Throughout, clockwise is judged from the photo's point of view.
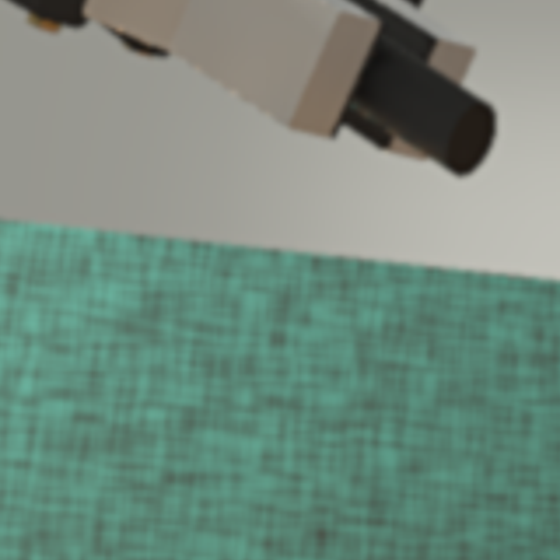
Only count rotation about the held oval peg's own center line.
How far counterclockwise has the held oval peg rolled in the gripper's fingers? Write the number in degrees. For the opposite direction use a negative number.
8

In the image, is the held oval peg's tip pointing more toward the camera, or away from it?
toward
